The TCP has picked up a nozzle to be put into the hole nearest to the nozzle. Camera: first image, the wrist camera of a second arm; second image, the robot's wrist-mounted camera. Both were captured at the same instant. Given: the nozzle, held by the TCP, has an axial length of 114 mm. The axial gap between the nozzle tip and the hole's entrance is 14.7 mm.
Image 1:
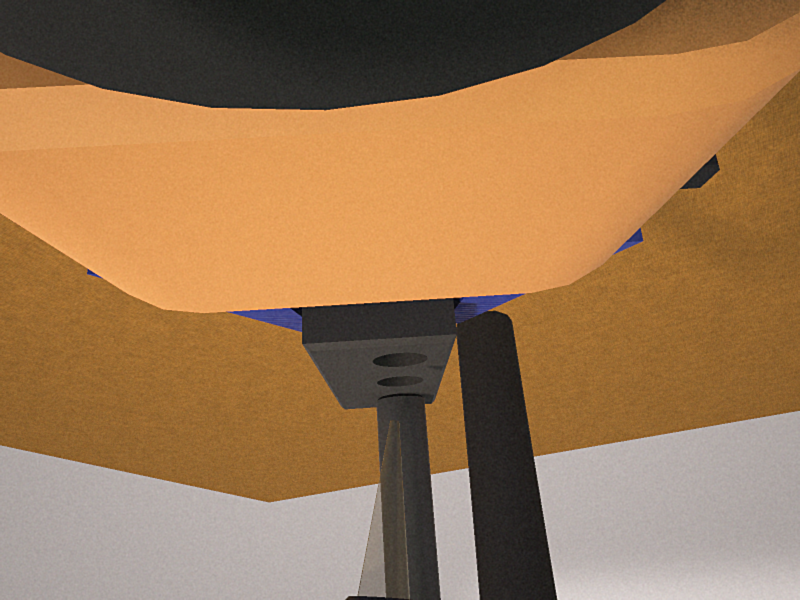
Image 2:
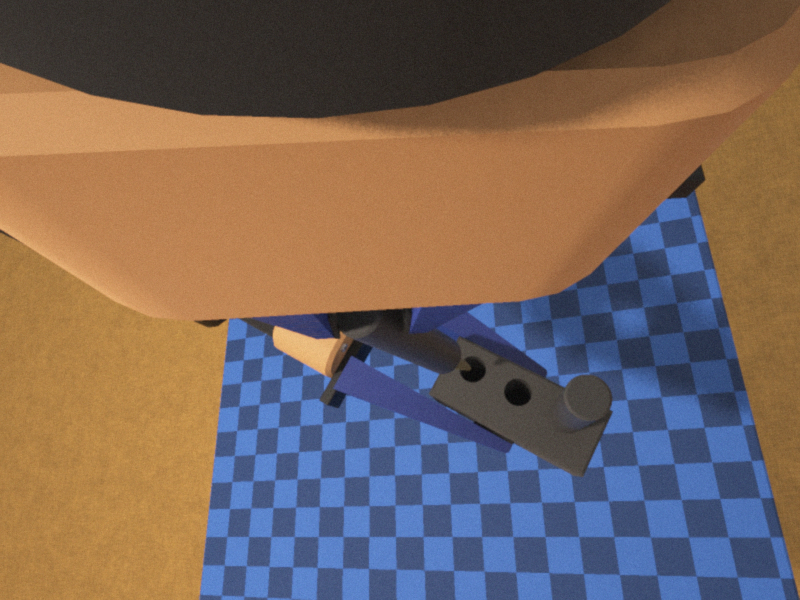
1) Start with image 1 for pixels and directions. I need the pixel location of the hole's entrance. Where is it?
(400, 360)

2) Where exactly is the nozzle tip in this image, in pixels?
(394, 421)

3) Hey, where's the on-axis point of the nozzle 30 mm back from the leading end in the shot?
(385, 562)

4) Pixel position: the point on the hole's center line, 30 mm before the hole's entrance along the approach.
(408, 489)

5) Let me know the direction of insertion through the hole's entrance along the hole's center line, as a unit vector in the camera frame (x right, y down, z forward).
[-0.07, -0.93, 0.35]

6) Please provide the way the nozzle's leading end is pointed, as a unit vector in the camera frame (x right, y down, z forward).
[0.06, -0.85, 0.52]

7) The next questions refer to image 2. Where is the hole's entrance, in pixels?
(472, 369)

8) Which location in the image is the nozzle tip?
(469, 368)

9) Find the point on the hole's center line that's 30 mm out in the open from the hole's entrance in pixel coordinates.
(468, 357)

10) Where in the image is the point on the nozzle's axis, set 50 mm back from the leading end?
(432, 349)

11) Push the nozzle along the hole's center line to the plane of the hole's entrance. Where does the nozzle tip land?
(471, 373)

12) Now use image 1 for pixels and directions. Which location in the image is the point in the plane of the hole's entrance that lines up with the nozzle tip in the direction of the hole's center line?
(390, 360)

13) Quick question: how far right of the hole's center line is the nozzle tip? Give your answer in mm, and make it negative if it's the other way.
-2.3

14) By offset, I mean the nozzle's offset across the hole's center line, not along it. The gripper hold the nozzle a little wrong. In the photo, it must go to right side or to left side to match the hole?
Right side

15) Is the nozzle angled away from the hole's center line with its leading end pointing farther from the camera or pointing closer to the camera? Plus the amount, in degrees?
farther, 10.9°

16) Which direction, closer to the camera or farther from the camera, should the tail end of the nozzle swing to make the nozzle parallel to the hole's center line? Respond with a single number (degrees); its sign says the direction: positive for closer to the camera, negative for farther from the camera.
-10.9

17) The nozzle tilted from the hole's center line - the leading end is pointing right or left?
right

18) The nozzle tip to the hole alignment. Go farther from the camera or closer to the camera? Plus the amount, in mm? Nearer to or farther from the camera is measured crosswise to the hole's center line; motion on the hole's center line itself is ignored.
closer, 0.2 mm
